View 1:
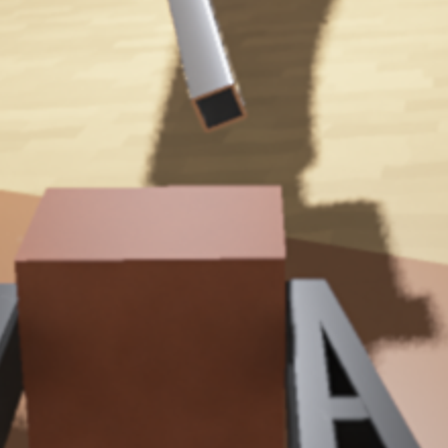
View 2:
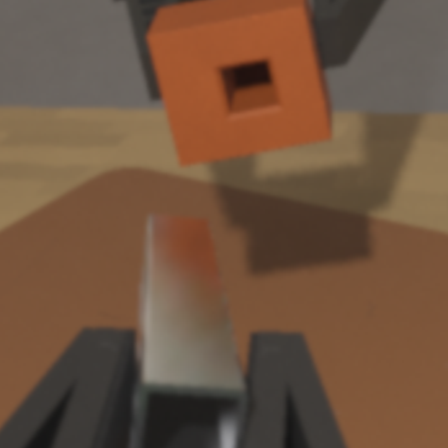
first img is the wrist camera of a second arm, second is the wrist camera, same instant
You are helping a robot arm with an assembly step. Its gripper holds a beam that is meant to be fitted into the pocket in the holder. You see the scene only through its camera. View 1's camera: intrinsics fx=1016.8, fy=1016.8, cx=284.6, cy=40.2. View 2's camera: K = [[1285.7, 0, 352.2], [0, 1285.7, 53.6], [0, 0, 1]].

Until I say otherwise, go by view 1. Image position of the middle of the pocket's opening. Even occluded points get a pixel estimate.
[155, 282]
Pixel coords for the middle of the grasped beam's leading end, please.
[219, 108]
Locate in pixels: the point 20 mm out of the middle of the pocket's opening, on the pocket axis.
[166, 220]
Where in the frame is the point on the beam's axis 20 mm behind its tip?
[205, 60]
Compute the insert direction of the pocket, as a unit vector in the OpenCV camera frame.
[0.03, 0.29, -0.96]
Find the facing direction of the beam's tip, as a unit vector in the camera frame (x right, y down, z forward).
[0.21, 0.51, -0.84]
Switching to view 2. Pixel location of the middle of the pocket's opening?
[248, 88]
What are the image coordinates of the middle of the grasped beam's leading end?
[176, 247]
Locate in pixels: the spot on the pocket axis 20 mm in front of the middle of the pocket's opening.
[242, 123]
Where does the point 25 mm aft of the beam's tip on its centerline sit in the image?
[178, 281]
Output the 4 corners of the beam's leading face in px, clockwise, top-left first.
[148, 213], [210, 219], [203, 280], [141, 275]
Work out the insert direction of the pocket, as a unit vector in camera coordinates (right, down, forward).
[-0.02, -0.32, 0.95]
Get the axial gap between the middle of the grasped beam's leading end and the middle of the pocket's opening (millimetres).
71.8
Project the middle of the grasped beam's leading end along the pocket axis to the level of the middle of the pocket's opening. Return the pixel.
[214, 93]
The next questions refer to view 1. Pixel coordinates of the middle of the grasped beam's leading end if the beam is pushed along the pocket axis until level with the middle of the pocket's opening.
[205, 279]
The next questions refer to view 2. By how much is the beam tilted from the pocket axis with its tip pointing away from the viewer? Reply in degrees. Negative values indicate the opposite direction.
17
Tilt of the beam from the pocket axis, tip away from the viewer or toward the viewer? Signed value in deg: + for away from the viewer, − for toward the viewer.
17
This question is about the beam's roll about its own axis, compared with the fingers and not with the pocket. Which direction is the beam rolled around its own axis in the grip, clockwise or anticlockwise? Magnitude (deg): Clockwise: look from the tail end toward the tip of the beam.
5 degrees clockwise
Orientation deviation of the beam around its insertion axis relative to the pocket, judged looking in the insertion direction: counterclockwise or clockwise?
clockwise
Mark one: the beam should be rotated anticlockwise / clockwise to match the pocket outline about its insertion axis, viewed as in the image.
anticlockwise
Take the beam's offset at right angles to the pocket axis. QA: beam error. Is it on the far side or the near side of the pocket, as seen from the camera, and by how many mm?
Far side, 2.7 mm
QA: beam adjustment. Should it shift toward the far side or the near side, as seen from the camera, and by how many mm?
Near side, 2.7 mm
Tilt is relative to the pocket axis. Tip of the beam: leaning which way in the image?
Left
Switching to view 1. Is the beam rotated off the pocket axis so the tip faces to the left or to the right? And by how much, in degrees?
12 degrees right
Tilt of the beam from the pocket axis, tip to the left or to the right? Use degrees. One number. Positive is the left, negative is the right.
-12
